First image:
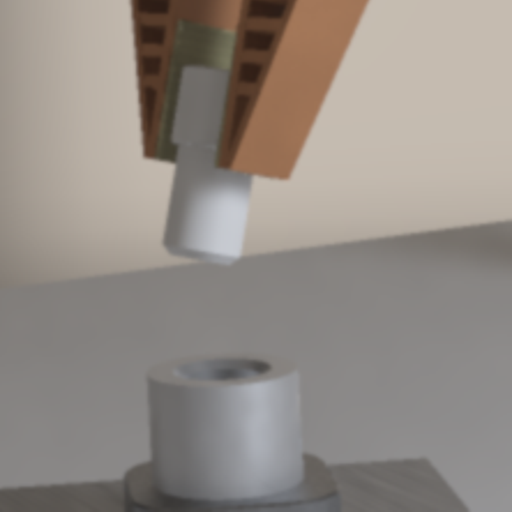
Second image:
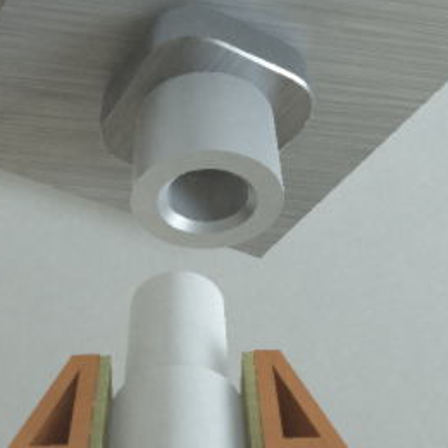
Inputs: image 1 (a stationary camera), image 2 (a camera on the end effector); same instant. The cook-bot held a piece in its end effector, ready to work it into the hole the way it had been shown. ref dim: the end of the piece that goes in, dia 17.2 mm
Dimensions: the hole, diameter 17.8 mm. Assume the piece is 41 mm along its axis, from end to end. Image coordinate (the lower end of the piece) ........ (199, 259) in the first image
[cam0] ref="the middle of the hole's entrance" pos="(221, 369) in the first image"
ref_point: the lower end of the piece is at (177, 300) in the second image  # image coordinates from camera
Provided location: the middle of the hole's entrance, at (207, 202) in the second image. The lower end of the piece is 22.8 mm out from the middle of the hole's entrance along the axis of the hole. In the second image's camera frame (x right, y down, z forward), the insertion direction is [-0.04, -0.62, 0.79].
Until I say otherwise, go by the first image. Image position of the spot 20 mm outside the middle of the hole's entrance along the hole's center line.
(217, 276)

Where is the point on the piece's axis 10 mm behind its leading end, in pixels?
(207, 214)

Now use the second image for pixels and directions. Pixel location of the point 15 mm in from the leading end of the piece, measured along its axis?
(176, 364)

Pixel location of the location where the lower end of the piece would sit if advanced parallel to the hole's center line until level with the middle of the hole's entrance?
(177, 202)

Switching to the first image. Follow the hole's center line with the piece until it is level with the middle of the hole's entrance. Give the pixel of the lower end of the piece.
(205, 364)

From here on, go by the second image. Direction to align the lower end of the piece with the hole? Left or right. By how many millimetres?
6 mm right

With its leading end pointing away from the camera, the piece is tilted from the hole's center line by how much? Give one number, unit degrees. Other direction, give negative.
15

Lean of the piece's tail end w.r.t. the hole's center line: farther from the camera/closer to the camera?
closer

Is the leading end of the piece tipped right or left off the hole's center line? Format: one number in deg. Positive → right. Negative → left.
-1

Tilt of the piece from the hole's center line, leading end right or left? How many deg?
1° left

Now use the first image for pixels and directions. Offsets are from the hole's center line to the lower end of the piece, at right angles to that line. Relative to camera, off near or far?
Far

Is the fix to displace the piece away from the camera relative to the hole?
No

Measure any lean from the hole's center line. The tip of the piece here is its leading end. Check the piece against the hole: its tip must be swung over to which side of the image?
Right

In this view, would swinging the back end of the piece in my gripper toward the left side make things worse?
No
